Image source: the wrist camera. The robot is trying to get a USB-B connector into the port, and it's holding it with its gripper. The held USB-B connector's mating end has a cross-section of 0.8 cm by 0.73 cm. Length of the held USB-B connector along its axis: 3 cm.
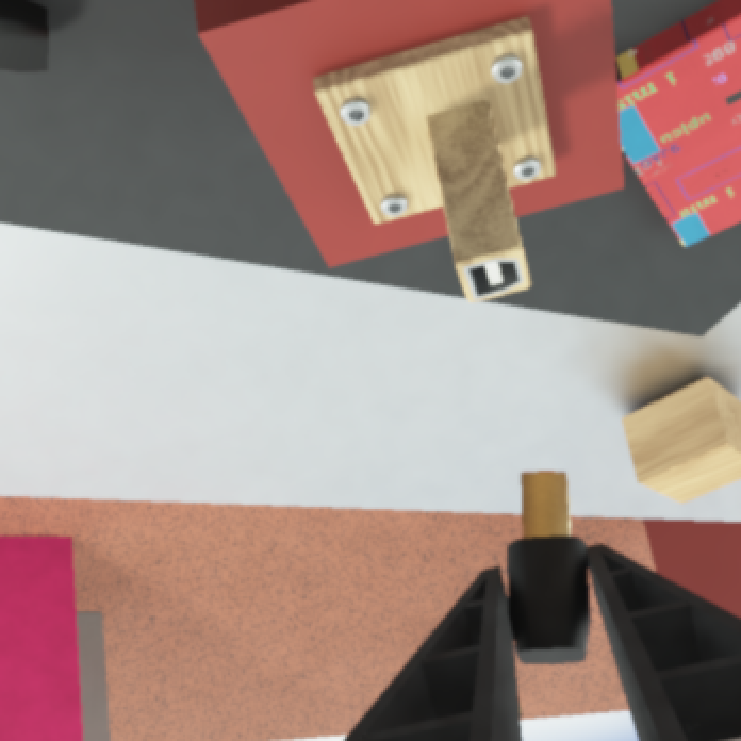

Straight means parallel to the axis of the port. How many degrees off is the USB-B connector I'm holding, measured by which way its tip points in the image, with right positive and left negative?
10°

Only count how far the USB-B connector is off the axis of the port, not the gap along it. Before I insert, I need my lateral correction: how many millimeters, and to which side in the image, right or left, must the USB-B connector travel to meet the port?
1 mm, left

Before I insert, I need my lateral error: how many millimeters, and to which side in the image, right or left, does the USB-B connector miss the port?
1 mm, right
